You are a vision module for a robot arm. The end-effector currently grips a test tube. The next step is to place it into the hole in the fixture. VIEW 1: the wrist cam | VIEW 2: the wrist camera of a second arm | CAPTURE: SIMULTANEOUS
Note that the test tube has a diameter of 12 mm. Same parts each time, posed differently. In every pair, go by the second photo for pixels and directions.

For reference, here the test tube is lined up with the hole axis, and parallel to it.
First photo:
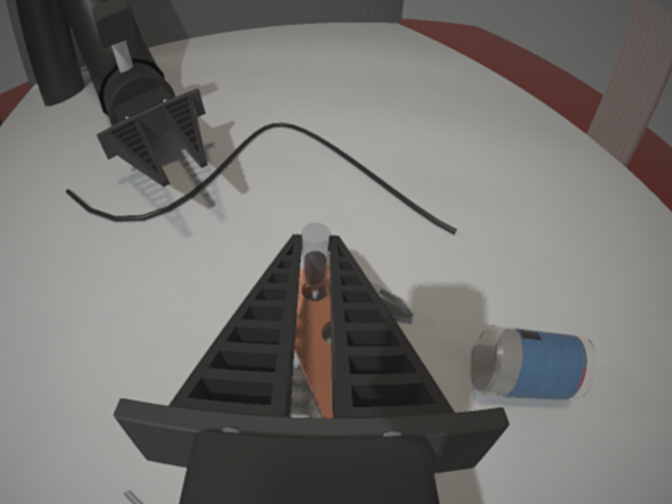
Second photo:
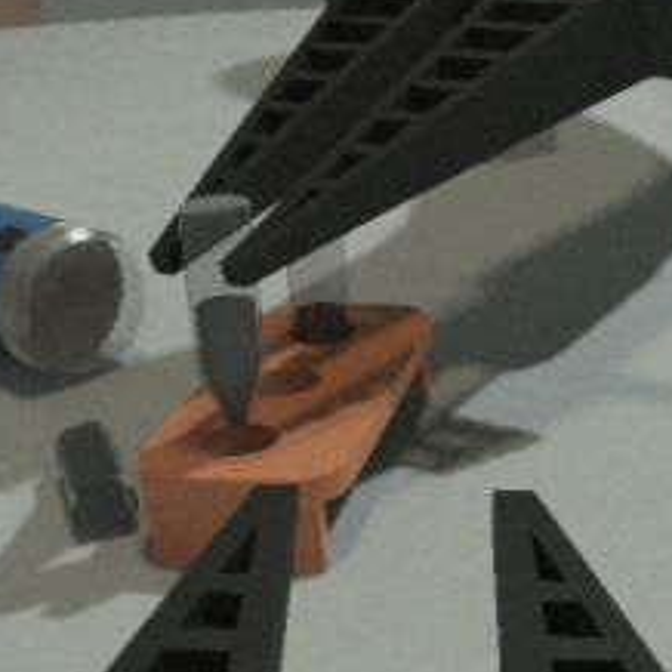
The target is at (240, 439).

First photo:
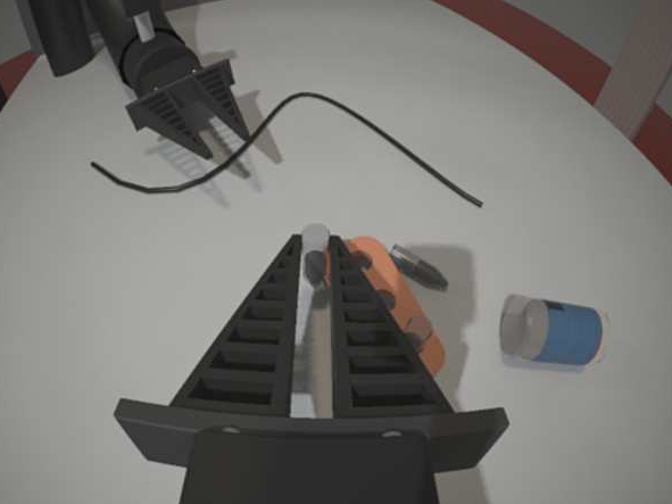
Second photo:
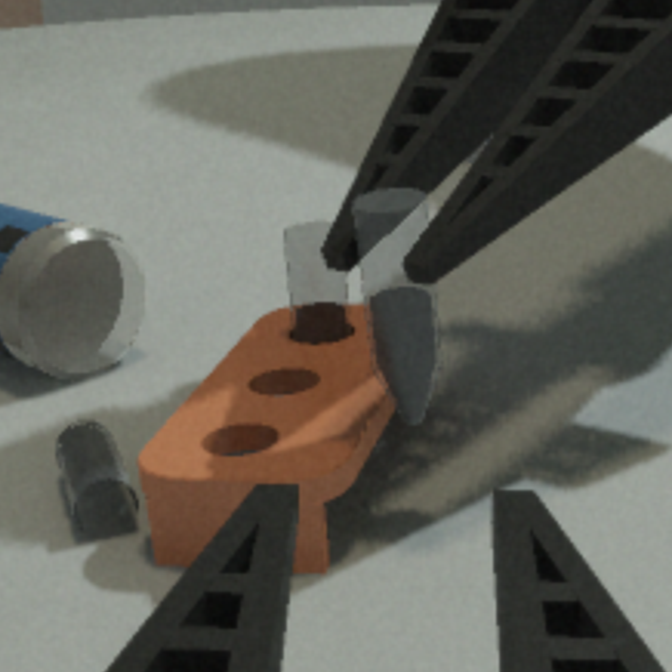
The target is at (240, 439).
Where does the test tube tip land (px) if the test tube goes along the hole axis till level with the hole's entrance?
(413, 429)
